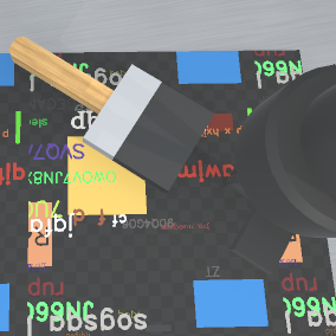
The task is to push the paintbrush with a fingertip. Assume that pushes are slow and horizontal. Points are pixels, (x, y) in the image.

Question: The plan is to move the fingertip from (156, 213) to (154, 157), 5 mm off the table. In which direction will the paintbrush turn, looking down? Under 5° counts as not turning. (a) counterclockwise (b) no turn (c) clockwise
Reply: a
